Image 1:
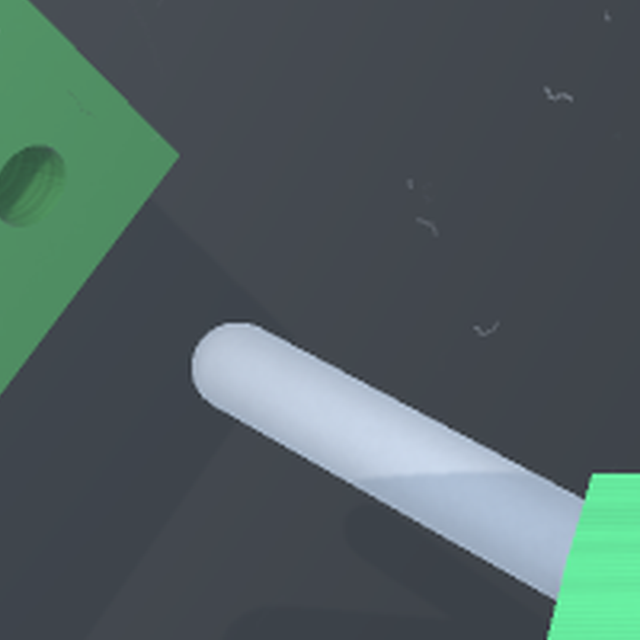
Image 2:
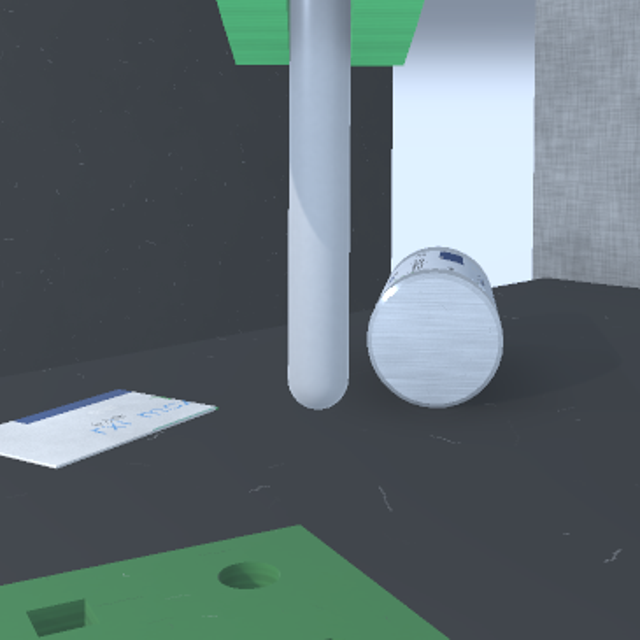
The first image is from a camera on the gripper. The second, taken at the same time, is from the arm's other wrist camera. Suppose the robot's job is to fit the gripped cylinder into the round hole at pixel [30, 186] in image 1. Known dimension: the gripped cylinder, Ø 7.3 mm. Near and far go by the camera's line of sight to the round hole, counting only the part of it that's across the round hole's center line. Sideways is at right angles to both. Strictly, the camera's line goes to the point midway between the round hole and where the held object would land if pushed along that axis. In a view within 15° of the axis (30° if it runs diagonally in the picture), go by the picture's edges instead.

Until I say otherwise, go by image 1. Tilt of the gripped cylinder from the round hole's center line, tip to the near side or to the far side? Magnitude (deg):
0 deg

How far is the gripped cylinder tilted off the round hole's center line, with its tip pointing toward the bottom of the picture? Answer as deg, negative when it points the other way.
0

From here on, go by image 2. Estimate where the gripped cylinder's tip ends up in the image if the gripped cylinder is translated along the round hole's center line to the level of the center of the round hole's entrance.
[317, 575]

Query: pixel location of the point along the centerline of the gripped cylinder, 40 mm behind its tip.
[320, 73]

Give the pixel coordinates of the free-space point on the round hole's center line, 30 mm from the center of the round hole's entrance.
[250, 326]

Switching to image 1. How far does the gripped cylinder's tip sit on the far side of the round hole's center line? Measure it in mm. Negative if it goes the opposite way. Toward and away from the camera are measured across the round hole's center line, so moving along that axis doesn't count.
+6

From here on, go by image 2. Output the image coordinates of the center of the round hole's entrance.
[249, 575]

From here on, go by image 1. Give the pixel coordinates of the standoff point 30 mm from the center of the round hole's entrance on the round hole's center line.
[279, 318]

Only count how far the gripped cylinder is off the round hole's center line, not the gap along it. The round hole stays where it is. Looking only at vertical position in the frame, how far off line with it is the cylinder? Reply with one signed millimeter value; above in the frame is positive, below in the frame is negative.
-5 mm

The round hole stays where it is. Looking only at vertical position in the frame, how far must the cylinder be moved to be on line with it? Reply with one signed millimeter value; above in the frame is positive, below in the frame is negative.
+5 mm

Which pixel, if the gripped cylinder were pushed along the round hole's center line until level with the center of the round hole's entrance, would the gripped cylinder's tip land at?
[48, 261]

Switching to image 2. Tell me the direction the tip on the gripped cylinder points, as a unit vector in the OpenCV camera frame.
[-0.01, 1.00, 0.02]

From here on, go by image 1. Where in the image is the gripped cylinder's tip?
[207, 350]

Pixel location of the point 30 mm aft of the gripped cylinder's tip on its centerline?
[485, 503]

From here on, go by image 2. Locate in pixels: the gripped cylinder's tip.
[318, 407]
